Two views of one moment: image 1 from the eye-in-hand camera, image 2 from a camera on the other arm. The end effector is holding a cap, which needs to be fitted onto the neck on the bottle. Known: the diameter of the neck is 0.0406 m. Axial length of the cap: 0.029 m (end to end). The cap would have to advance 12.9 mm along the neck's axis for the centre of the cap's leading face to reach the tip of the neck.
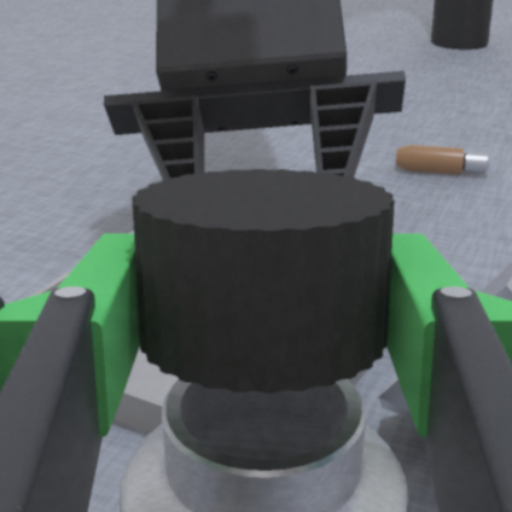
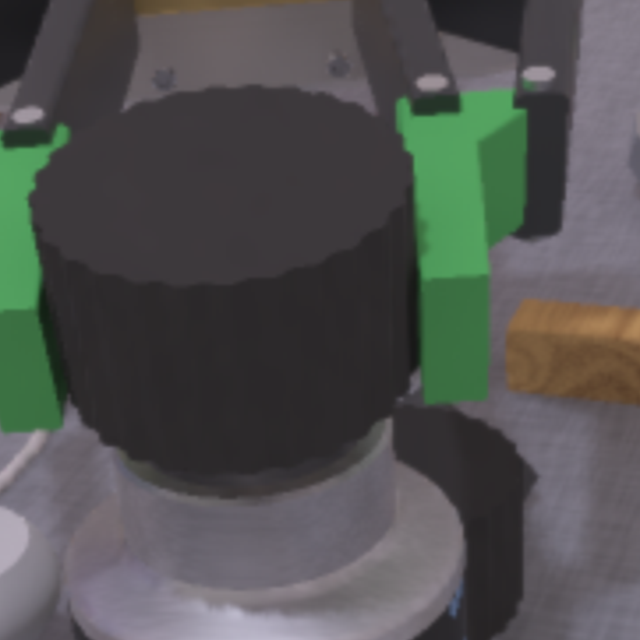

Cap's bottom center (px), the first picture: (263, 337)
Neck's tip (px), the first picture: (263, 404)
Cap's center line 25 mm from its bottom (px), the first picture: (263, 213)
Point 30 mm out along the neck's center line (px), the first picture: (264, 271)
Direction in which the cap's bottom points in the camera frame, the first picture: [0.00, 0.94, 0.34]
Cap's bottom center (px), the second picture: (242, 360)
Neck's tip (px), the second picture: (250, 426)
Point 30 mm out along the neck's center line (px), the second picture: (229, 230)
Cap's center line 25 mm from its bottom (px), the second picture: (223, 201)
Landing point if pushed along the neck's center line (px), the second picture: (250, 442)
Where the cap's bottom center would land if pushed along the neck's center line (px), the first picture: (263, 390)

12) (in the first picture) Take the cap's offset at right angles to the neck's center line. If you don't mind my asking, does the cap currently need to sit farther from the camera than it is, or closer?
closer

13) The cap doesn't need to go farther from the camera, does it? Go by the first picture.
No, it doesn't.

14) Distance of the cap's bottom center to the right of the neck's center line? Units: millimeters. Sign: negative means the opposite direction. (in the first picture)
-0.2

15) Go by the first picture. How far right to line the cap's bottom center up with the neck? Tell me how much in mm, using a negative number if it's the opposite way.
+0.2

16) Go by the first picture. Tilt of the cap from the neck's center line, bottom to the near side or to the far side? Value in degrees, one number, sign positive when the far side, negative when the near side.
-10

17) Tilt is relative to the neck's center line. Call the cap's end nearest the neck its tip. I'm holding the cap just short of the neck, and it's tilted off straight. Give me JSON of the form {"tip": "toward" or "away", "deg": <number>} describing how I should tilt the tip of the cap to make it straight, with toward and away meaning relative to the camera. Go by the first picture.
{"tip": "away", "deg": 10}

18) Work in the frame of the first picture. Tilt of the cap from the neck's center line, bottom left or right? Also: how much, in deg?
0 deg
